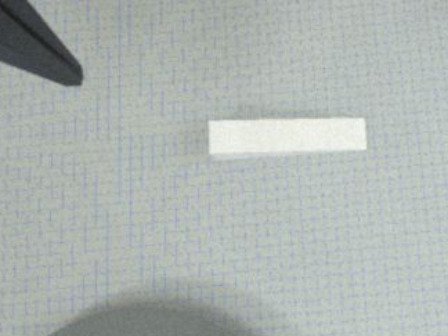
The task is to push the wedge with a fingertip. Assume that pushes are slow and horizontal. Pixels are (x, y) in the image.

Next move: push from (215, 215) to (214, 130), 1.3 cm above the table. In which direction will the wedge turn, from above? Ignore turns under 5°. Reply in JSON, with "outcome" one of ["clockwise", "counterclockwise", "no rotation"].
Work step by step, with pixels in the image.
In the image, it goes mostly up.
The center of mass is at (271, 138).
The push's line passes left of the center of mass.
Pushing up, left of the center of mass, turns it clockwise.
Answer: {"outcome": "clockwise"}
